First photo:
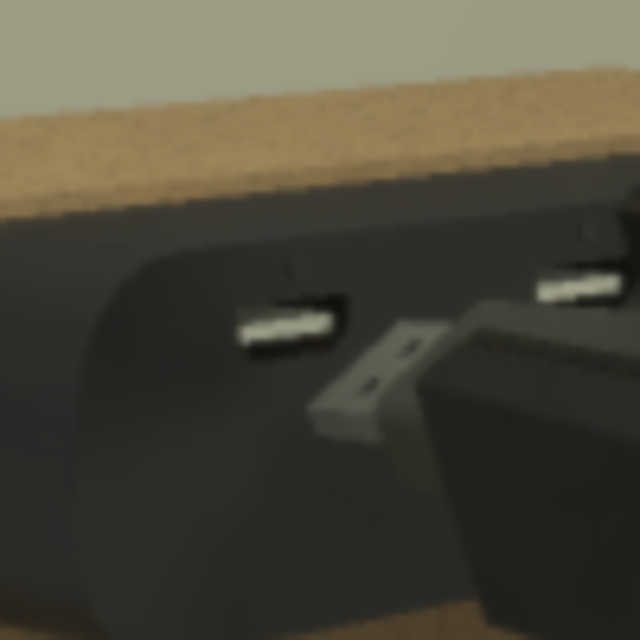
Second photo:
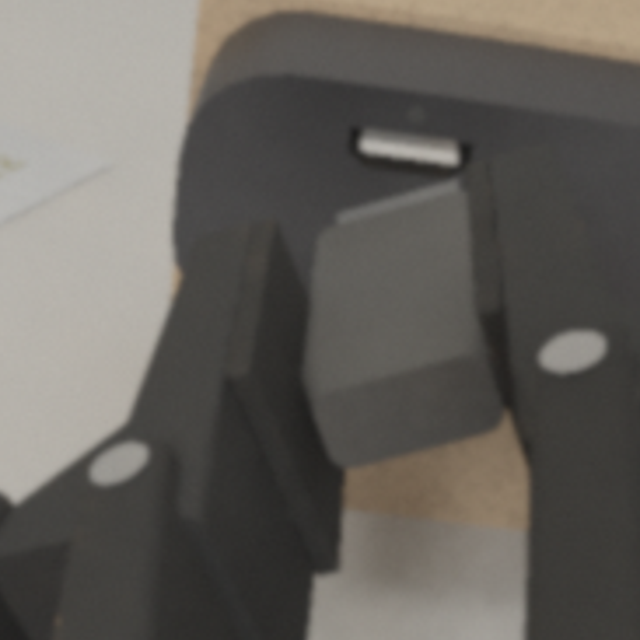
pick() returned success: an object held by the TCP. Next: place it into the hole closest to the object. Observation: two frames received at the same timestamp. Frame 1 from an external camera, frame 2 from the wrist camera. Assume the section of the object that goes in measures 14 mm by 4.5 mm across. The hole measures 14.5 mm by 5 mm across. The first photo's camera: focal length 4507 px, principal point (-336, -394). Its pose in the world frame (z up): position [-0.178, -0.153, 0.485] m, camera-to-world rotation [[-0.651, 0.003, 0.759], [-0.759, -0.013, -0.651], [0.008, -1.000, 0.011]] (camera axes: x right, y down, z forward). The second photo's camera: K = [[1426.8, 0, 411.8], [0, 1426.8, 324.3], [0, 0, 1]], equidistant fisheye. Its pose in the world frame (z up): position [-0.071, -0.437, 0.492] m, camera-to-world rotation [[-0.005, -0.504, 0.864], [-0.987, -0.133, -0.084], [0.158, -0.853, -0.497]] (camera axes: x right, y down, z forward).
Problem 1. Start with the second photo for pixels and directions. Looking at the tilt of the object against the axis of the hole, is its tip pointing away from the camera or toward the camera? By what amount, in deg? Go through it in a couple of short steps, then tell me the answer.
If it were straight, the object would be seen about 26° from end-on
It's seen about 22° from end-on
Its back end leans 26 - 22 = 4° toward the camera, so its tip points away from the camera
So: away, 4 degrees
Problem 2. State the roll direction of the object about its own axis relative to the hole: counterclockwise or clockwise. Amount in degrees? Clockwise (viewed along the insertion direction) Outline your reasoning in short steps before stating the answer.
Across its tip, its midline runs from (344, 230) to (463, 196)
Matched to the hole, that would run from (342, 204) to (464, 222)
So it's rolled about 26° counterclockwise
So: counterclockwise, 26 degrees
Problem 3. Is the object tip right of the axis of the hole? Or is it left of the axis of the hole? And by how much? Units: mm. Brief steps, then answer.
Tip at (403, 213), hole at (409, 154)
Gap along the axis ≈ 7.6 mm
Pushed straight in, it lands at (403, 185)
Its miss has a component of 5.9 px left
Scale that way ≈ 8.55 px/mm
Offset = 5.9 / 8.55 = 0.7 mm
So: left, 0.7 mm
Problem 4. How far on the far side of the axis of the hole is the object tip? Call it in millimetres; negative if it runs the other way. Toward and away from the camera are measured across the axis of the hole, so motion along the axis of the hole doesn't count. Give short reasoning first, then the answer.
The second photo: tip at (403, 213), hole at (409, 154)
The first photo: tip at (360, 386), hole at (293, 329)
Let g be the gap along the axis, d the offset away from the second photo's camera, and s the offset to the right in the second photo
s ≈ -0.7 mm
In the second photo it looks 6.6 mm out along the axis: 0.4 g + 0.92 d = 6.6
In the first photo it looks 6.2 mm out along the axis: 0.76 g + 0.23 d + 0.61 s = 6.2
Solving: g = 7.5 mm, d = 3.9 mm
So: 3.9
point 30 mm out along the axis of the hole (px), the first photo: (572, 372)
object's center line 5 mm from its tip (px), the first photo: (406, 390)
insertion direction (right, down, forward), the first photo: [-0.65, 0.00, 0.76]
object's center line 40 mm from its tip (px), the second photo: (408, 386)
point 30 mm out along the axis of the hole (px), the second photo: (410, 276)
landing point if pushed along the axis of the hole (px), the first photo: (292, 375)
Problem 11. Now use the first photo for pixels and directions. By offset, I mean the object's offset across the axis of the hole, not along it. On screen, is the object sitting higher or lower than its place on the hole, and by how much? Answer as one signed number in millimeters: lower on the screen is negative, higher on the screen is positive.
-3.9 mm
